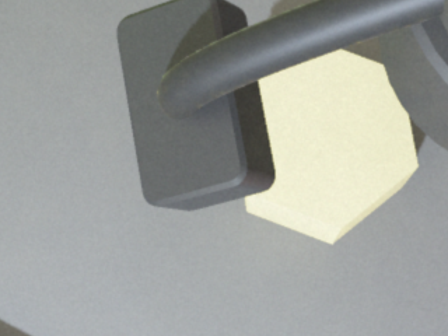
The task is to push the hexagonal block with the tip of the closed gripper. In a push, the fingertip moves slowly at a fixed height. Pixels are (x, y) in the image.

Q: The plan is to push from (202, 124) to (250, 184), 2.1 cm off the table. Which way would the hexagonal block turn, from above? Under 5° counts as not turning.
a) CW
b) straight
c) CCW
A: c
